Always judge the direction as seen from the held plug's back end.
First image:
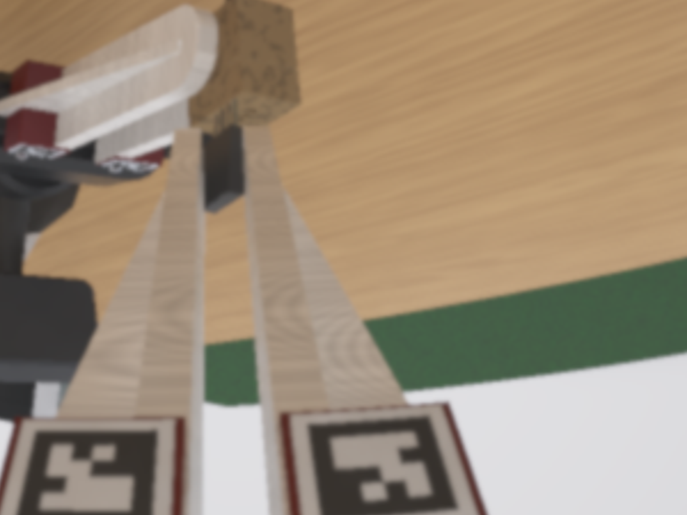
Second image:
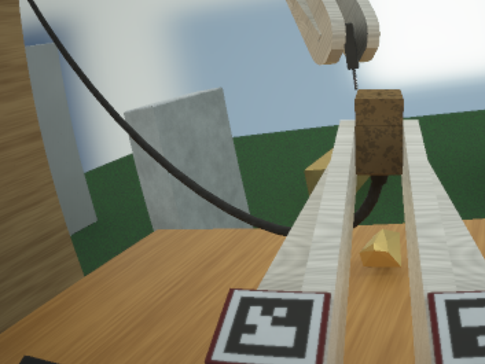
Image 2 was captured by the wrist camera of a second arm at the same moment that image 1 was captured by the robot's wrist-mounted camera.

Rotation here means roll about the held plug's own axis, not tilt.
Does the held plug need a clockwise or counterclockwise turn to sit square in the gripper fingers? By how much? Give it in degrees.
counterclockwise, 32 degrees
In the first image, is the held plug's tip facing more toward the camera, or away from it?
away
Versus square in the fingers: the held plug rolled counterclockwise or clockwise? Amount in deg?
clockwise, 32 degrees
